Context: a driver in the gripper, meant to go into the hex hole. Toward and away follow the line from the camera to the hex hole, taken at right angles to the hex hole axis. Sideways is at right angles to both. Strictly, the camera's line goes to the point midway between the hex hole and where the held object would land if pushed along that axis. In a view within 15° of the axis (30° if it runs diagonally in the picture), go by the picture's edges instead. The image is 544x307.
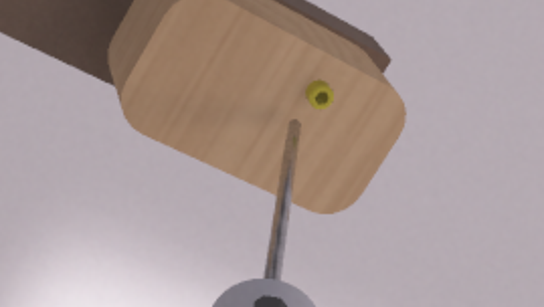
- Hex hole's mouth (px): (322, 98)
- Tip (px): (294, 124)
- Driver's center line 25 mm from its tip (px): (287, 172)
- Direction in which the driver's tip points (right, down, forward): [-0.01, -0.44, 0.90]
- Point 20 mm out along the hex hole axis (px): (345, 134)
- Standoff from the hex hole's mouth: 1 mm
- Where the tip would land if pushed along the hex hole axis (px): (293, 123)
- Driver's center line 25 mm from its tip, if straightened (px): (322, 172)

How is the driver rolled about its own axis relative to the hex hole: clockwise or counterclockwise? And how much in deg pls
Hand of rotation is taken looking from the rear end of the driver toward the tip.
Hard to tell from this view: probably between 20° clockwise and 19° counterclockwise. I'd look again from closer, or from another side.

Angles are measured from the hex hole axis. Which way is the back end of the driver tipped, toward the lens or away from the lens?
Toward the lens

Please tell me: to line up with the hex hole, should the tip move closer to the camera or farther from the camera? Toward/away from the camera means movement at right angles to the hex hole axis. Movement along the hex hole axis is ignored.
Closer

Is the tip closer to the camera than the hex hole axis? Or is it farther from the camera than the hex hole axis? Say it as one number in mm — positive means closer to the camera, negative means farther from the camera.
-2

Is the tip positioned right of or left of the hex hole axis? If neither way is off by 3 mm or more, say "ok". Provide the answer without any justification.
Left

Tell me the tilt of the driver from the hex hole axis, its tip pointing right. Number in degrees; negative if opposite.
14
